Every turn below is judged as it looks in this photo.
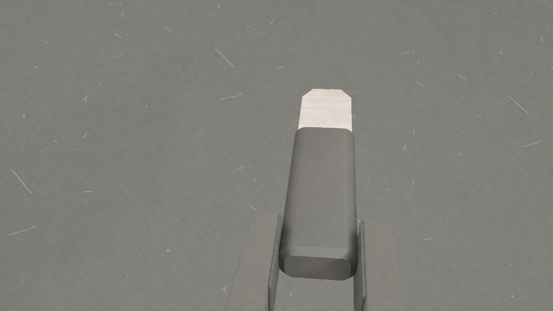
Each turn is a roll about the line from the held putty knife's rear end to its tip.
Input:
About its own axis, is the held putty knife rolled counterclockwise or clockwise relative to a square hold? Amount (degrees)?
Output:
2 degrees counterclockwise
